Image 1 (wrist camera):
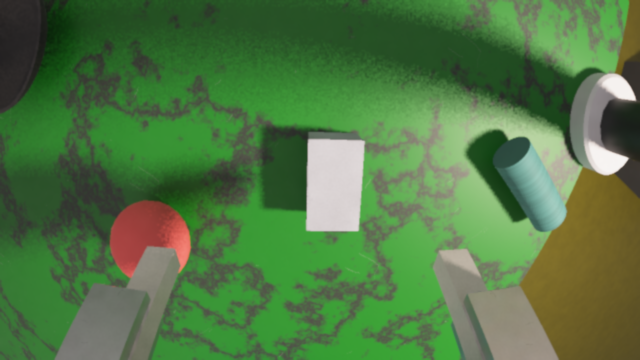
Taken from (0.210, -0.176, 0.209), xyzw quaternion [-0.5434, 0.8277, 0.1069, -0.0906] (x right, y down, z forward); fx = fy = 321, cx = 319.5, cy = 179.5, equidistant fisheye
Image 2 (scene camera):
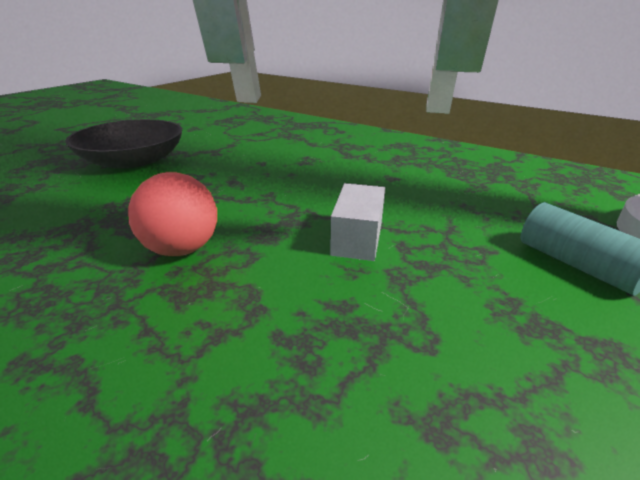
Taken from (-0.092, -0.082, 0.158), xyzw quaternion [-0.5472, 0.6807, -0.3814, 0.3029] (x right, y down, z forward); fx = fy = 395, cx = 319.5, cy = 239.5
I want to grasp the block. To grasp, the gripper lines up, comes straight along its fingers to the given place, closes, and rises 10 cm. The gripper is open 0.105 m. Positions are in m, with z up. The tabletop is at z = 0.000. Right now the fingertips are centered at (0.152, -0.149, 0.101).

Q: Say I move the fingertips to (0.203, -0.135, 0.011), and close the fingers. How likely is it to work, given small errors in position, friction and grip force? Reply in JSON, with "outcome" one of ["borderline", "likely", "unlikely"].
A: {"outcome": "unlikely"}
